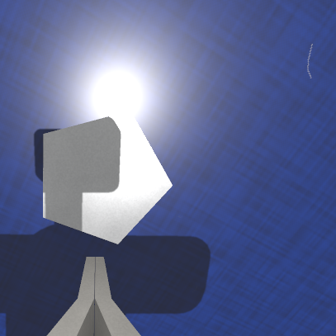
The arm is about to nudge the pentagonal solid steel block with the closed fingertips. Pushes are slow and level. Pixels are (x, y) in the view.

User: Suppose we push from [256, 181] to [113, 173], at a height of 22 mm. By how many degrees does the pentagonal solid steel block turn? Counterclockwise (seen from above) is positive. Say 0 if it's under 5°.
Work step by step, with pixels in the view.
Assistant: In the view, it goes mostly left.
The center of mass is at [100, 172].
The push's line passes through the center of mass.
Pushing left, through the center of mass, slides it with almost no turn.
Answer: 0
